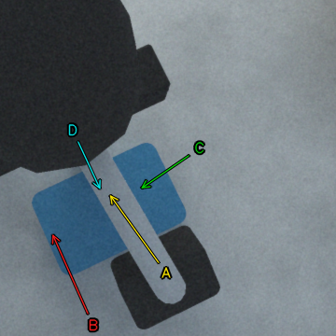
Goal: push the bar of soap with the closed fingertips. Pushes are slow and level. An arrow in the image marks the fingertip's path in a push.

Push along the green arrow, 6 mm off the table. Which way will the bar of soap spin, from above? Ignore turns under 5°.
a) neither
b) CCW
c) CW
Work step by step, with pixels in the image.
The push goes from [188, 155] to [142, 187].
In the image, it goes mostly left.
The center of mass is at [109, 208].
The push's line passes through the center of mass.
Pushing left, through the center of mass, slides it with almost no turn.
Answer: a
